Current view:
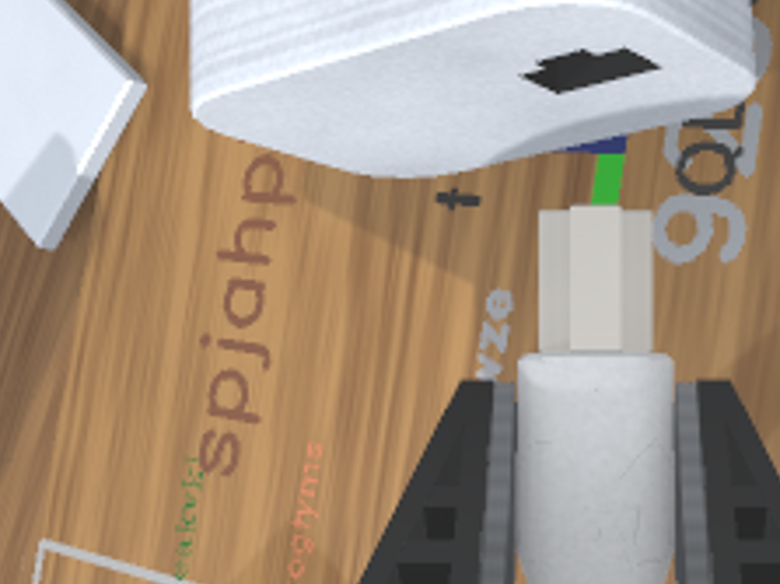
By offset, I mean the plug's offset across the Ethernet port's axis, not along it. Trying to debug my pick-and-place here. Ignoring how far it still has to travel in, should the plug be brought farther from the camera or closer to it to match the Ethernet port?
Closer
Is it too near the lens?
No
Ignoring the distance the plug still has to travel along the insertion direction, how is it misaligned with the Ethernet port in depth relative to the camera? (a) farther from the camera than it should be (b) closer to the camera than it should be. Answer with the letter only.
a
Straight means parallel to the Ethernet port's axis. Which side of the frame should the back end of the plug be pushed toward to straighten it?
Right
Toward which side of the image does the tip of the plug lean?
Right
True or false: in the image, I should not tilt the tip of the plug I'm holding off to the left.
False
